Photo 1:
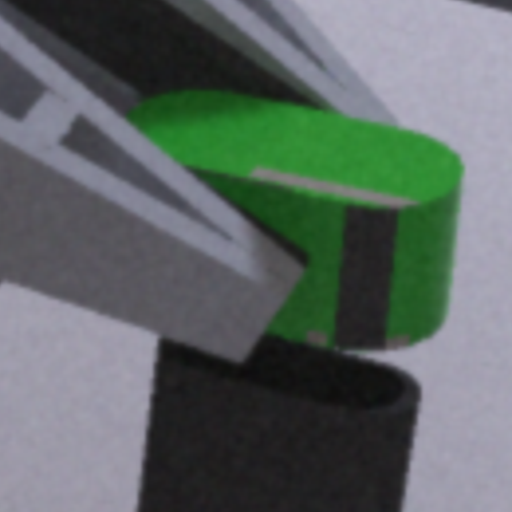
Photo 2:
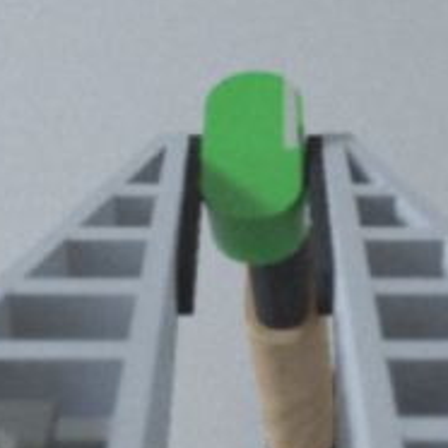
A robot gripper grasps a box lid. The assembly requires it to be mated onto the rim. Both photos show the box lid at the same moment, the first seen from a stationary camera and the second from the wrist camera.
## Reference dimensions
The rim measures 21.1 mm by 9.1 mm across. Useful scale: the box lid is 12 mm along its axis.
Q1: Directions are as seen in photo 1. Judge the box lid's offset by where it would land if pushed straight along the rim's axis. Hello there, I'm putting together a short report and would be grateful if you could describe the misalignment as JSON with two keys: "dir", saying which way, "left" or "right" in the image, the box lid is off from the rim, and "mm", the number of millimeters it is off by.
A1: {"dir": "left", "mm": 1.5}
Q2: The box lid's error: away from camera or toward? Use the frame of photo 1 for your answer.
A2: Away from the camera.
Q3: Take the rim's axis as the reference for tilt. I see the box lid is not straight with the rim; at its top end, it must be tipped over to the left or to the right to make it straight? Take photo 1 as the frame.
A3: It must be tipped to the right.
